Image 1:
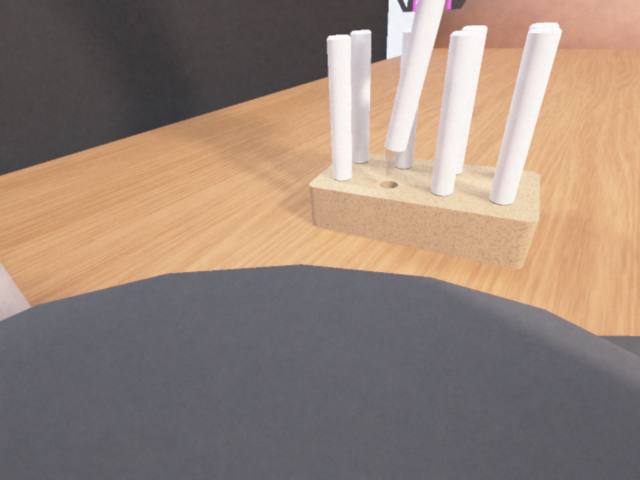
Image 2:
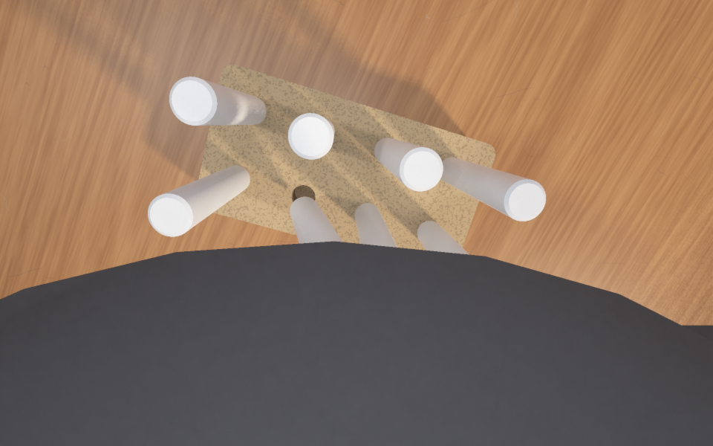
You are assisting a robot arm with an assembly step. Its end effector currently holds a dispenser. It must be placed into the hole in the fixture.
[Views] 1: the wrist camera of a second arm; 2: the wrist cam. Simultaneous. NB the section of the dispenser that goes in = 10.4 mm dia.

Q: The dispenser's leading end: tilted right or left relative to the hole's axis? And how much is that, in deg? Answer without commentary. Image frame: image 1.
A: Left, 10°

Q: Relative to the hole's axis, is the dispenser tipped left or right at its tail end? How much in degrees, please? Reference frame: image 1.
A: Right, 10°

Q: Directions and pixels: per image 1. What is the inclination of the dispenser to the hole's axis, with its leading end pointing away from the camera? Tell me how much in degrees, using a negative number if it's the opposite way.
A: 1

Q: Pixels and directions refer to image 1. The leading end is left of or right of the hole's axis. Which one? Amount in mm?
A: Left, 0.7 mm

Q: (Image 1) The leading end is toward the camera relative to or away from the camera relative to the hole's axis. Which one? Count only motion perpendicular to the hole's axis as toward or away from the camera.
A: Toward

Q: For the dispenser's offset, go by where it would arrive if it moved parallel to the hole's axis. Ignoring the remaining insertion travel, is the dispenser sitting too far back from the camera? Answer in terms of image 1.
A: No.
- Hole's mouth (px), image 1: (388, 184)
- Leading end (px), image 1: (388, 174)
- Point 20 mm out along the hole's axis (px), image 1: (390, 153)
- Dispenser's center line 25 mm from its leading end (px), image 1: (398, 133)
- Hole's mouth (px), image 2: (303, 197)
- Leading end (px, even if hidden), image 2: (300, 203)
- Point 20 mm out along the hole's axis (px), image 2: (299, 205)
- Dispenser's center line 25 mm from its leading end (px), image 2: (306, 215)
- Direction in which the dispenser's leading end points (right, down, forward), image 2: [-0.22, -0.24, 0.94]
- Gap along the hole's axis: 7.3 mm
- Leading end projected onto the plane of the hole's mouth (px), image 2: (302, 200)
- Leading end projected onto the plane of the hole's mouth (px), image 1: (387, 185)

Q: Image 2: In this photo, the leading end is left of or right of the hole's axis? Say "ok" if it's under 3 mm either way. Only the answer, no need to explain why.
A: ok
